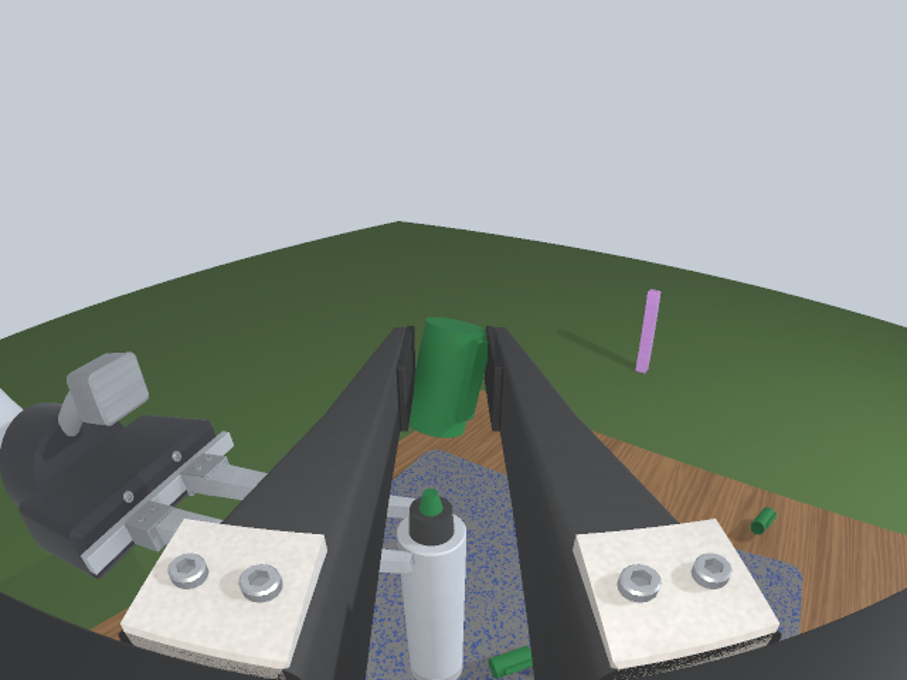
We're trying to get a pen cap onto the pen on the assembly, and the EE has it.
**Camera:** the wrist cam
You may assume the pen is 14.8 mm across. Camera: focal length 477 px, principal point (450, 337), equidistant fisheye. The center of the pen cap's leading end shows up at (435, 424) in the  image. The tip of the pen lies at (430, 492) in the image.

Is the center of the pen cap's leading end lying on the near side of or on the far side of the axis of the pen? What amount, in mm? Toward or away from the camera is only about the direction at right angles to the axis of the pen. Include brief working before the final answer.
Leading end at (435, 424), pen at (430, 492)
Gap along the axis ≈ 19.9 mm
Pushed straight on, it lands at (436, 478)
Its miss has a component of 14.5 px to the far side
Scale that way ≈ 1.97 px/mm
Offset = 14.5 / 1.97 = 7.4 mm
=> 7.4 mm to the far side
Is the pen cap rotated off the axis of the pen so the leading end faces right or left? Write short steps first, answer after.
Leading end at (435, 424)
30 mm back along its center line: (456, 327)
If it were straight, that would be at (433, 329)
The difference has a component of 23.3 px right
At about 3.65 px/mm, that's 23.3 / 3.65 = 6.4 mm
Its tail end leans asin(6.4 / 30) = 12° that way, so its leading end points left
=> Left
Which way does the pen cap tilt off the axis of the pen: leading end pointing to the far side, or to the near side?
Near side
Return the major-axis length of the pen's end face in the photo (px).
15
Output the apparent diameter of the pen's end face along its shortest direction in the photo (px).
9
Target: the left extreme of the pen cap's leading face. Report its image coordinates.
(405, 419)
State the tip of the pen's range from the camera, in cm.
14.7 cm
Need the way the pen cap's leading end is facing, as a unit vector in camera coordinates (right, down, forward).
[-0.21, 0.96, 0.21]
